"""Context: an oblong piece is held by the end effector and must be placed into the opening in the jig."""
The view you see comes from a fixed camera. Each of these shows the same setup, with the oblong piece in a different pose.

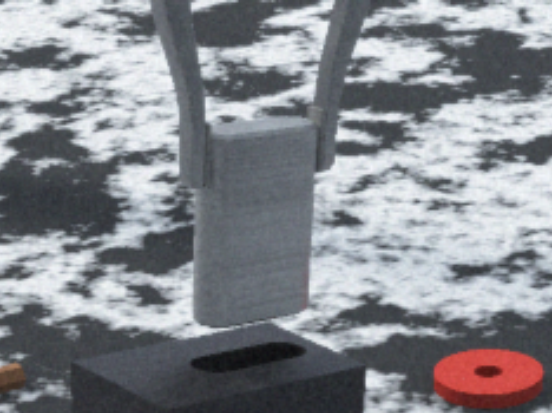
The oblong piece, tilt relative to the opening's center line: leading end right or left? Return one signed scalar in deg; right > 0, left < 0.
0.0

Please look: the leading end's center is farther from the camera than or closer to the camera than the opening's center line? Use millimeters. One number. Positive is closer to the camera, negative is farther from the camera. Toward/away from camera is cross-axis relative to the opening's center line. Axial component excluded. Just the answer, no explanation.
0.0

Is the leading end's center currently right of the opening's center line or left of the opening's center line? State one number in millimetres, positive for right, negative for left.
0.0

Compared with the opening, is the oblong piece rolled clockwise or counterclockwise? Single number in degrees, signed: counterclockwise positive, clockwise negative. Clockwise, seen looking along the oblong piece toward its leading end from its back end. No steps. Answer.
0.0

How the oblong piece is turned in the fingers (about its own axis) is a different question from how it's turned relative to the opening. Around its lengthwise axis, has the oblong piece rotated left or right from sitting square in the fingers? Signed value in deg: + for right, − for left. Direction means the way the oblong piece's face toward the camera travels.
0.0
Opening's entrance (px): [249, 356]

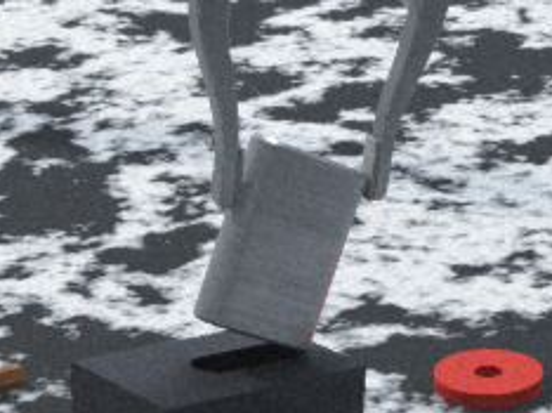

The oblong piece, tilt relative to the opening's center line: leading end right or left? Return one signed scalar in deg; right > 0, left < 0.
-16.4

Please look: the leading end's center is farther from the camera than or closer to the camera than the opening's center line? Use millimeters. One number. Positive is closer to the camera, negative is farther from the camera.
+0.3

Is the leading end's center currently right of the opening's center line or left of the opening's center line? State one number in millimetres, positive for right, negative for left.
+0.1

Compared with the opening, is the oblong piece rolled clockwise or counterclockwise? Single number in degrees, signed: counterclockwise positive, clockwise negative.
-11.1

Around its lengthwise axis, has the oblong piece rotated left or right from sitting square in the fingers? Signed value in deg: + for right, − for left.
+0.5
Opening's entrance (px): [249, 356]

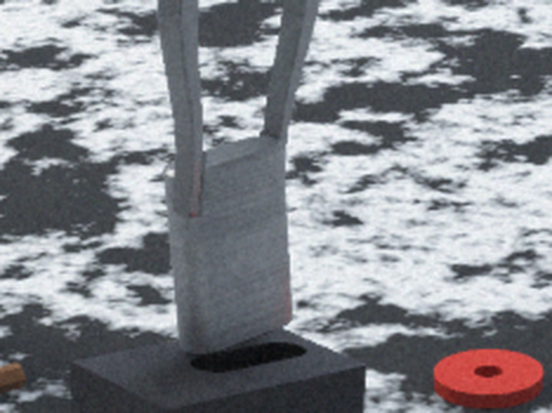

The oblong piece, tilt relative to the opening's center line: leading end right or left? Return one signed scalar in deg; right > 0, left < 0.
+6.0

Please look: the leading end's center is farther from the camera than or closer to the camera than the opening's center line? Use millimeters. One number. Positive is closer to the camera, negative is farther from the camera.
-5.4

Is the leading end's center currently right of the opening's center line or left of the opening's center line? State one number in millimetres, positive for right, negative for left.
-3.9

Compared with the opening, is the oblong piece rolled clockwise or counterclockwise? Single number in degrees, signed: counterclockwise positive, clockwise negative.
+0.7

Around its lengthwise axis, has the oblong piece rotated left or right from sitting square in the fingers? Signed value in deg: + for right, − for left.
-19.7
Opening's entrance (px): [249, 356]

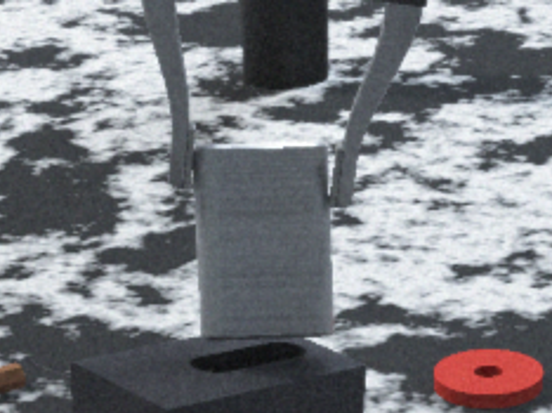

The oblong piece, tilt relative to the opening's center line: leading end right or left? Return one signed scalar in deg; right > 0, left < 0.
+5.0

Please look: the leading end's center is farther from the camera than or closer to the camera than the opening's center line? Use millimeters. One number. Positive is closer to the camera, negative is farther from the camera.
+1.9

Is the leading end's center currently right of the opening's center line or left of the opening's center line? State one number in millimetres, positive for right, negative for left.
+5.5

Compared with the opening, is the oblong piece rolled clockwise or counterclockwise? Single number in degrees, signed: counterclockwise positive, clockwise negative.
-33.4

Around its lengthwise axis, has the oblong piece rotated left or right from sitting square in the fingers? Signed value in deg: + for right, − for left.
+4.0
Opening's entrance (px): [249, 356]

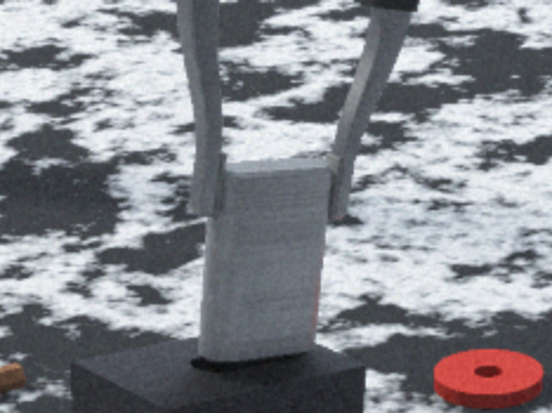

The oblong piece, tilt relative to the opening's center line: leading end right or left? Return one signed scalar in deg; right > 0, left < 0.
-2.4

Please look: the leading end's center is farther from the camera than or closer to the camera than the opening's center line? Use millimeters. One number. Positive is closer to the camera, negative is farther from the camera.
+3.5

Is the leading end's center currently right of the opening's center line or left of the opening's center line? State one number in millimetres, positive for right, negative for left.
+2.3

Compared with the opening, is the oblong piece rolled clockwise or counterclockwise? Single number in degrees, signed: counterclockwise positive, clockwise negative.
-2.3

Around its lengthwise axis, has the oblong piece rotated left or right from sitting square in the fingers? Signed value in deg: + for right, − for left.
+0.1
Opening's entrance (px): [249, 356]

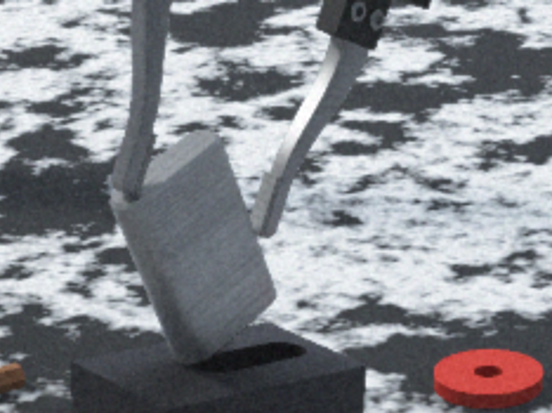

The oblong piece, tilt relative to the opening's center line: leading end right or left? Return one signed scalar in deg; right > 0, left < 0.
+19.7

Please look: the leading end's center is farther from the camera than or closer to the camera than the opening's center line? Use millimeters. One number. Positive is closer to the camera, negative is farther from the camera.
-1.9

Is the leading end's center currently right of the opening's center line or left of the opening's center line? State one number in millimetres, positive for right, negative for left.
-7.0

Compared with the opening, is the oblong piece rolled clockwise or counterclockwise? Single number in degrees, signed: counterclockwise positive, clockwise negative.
+4.5

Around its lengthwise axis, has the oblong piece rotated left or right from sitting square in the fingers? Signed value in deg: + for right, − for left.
+4.0
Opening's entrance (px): [249, 356]

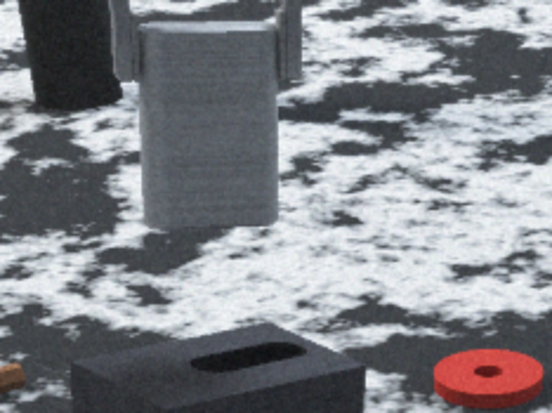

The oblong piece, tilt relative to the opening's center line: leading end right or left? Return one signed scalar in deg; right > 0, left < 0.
+3.1

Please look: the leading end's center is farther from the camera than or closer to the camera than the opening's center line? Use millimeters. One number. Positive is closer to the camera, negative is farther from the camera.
-2.0

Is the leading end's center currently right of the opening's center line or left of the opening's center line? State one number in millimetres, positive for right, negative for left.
-12.6

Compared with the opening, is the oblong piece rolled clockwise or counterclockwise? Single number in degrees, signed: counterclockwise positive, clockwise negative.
-26.4

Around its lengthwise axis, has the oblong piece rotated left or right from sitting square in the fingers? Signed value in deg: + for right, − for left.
0.0
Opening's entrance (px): [249, 356]

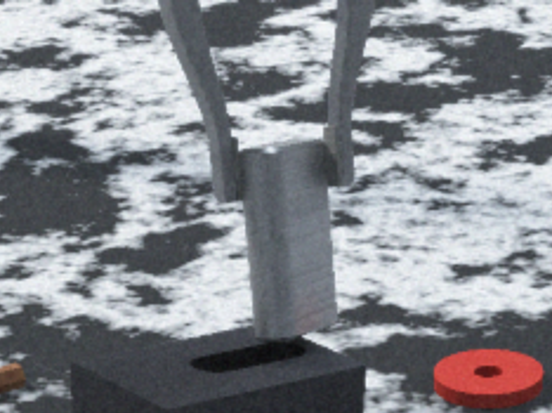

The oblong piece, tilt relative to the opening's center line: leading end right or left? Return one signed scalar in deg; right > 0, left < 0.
+7.7

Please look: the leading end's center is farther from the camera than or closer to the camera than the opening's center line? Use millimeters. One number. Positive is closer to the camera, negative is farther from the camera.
-15.1

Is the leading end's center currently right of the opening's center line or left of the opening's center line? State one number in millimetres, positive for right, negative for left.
+14.4

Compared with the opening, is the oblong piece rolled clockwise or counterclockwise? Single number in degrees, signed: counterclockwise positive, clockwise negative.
+24.6

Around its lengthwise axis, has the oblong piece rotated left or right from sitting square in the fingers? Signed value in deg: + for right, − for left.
+29.5
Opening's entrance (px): [249, 356]
